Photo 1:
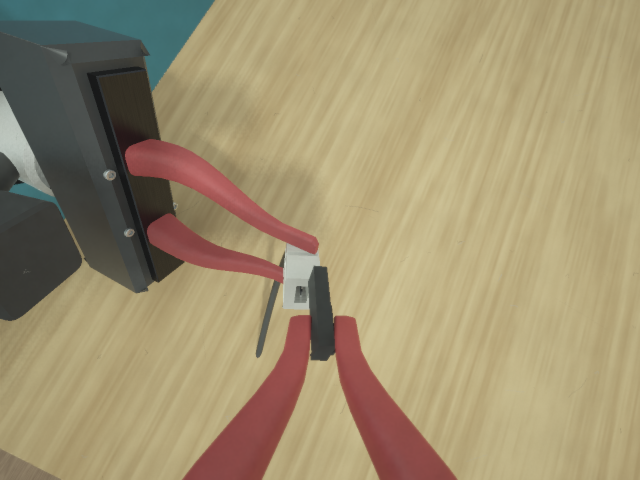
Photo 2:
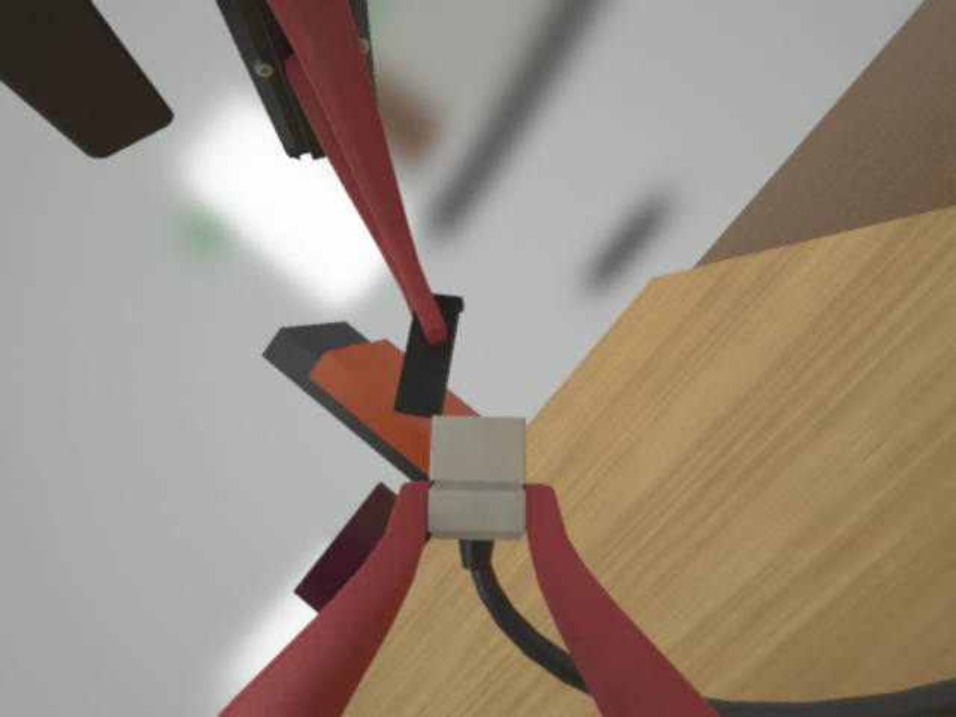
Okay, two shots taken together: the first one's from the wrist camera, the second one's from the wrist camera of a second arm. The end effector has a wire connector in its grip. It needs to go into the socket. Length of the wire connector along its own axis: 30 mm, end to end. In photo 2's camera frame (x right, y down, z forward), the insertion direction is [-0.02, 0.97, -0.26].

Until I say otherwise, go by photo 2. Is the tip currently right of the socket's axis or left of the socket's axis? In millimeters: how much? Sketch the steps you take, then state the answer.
Tip at (417, 415), socket at (478, 420)
Gap along the axis ≈ 1.3 mm
Pushed straight in, it lands at (417, 421)
Its miss has a component of 61.6 px left
Scale that way ≈ 4.42 px/mm
Offset = 61.6 / 4.42 = 13.9 mm
=> 13.9 mm left
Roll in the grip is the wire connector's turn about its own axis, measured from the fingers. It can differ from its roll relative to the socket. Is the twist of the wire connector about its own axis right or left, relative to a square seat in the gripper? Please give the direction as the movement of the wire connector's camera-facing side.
Left
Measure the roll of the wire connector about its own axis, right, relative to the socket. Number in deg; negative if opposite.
-4
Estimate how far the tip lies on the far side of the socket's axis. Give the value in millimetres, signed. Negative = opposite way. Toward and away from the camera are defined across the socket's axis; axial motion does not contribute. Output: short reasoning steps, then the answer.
Photo 2: tip at (417, 415), socket at (478, 420)
Photo 1: tip at (317, 273), socket at (301, 294)
Let g be the gap along the axis, d the offset away from photo 2's camera, and s the offset to the right in photo 2
s ≈ -13.9 mm
In photo 2 it looks 0.8 mm out along the axis: 0.99 g - 0.11 d - 0.01 s = 0.8
In photo 1 it looks 6.1 mm across the axis (right is positive): 1.0 d - 0.06 s = 6.1
Solving: g = 1.3 mm, d = 5.3 mm
=> 5.3
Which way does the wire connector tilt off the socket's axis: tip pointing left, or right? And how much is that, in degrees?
8° left
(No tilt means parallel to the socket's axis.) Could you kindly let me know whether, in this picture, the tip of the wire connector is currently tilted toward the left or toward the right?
The tip is tilted toward the left.
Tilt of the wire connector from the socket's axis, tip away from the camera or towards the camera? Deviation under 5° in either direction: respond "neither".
neither
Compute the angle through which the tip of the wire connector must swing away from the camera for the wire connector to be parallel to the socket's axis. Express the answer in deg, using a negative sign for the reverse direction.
0
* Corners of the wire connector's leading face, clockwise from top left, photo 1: (313, 265), (327, 266), (320, 282), (307, 281)
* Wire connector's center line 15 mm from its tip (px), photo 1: (319, 310)
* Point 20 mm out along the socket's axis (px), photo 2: (480, 334)
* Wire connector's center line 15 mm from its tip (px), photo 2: (429, 354)
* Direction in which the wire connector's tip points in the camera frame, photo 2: [-0.15, 0.95, -0.27]
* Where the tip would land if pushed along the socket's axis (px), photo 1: (317, 271)
